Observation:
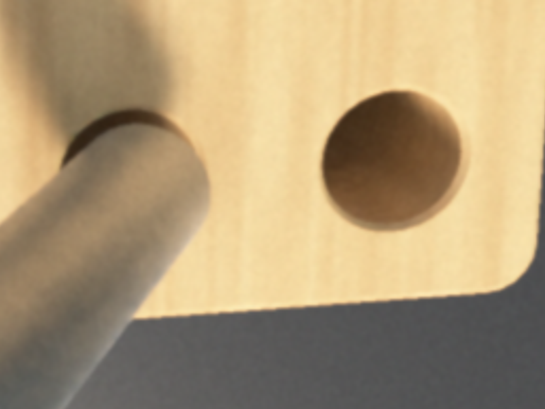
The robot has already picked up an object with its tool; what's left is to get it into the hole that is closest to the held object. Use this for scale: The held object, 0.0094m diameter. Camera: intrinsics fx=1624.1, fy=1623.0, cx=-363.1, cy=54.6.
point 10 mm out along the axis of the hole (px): [178, 226]
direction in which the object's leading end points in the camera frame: [0.50, -0.19, 0.84]
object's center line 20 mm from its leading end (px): [65, 271]
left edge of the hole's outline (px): [59, 179]

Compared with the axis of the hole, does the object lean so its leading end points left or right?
right

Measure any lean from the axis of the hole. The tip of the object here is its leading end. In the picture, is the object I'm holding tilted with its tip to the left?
No

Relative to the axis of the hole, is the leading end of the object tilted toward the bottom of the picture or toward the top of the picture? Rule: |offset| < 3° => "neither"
neither
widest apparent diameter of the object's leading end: 110 px
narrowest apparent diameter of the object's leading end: 99 px
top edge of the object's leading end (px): [149, 134]
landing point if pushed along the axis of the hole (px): [128, 169]
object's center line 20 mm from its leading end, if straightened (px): [257, 295]
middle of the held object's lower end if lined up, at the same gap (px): [146, 195]
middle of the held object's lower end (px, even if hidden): [145, 185]
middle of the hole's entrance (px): [130, 179]

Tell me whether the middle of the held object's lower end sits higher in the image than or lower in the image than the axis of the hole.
higher

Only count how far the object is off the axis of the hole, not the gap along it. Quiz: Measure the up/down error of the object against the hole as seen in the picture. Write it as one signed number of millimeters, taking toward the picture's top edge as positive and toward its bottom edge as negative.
+0.7 mm
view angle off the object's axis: 20°
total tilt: 32°
